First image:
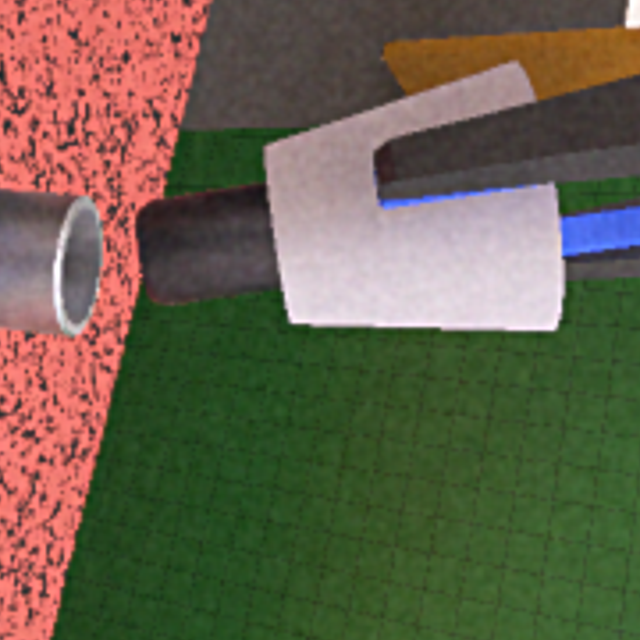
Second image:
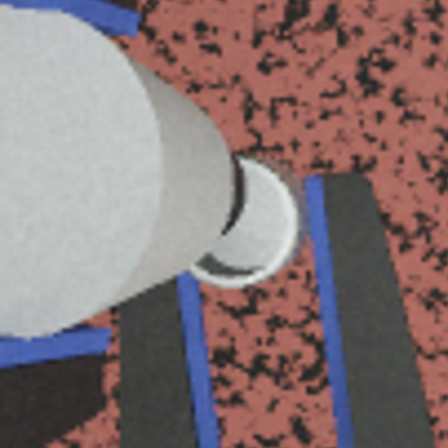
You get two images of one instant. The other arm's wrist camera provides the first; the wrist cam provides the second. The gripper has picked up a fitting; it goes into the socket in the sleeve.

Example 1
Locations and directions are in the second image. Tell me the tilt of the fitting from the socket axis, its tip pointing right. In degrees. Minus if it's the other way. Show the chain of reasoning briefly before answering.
Tip at [202, 190]
30 mm back along its center line: [76, 178]
If it were straight, that would be at [153, 194]
The difference has a component of 78.8 px left
At about 10.56 px/mm, that's 78.8 / 10.56 = 7.5 mm
Its tail end leans asin(7.5 / 30) = 14° that way, so its tip points right
Answer: 14
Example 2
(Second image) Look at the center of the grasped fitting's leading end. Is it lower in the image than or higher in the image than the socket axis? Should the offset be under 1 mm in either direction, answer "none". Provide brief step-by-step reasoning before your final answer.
Tip at [202, 190], socket at [231, 222]
Gap along the axis ≈ 6.1 mm
Pushed straight in, it lands at [209, 189]
Its miss has a component of 32.2 px up in the image
Scale that way ≈ 8.47 px/mm
Offset = 32.2 / 8.47 = 3.8 mm
Answer: Higher
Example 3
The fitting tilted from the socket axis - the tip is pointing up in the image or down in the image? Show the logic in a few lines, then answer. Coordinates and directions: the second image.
Tip at [202, 190]
30 mm back along its center line: [76, 178]
If it were straight, that would be at [153, 194]
The difference has a component of 16.3 px up in the image
At about 10.73 px/mm, that's 16.3 / 10.73 = 1.5 mm
Its tail end leans asin(1.5 / 30) = 3° that way, so its tip points down in the image
Answer: Down
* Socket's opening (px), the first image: [82, 266]
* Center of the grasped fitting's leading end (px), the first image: [145, 254]
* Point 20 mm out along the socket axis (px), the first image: [259, 284]
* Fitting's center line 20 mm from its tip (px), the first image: [322, 228]
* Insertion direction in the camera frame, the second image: [0.09, -0.05, 0.99]
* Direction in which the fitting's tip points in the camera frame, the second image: [0.34, 0.00, 0.94]
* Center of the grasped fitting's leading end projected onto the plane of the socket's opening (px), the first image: [95, 250]
